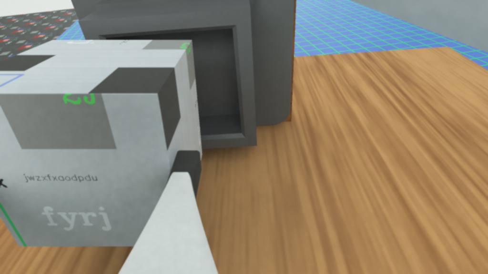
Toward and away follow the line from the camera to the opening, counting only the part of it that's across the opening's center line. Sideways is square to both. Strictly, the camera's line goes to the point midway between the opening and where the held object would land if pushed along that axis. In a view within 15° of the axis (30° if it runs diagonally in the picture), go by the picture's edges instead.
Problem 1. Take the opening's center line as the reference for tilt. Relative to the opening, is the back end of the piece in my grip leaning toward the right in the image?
No
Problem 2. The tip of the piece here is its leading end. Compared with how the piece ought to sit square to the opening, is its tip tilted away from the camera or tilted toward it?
Away from the camera
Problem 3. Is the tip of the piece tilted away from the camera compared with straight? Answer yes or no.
yes
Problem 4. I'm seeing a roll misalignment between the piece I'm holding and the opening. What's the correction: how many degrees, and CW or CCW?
4° CCW
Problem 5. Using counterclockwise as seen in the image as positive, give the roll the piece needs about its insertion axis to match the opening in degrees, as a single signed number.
4
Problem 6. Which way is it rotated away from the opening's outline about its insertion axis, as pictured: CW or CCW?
CW
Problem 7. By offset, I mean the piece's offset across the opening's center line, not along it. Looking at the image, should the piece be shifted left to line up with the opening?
No
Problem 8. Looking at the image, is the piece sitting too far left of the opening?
Yes
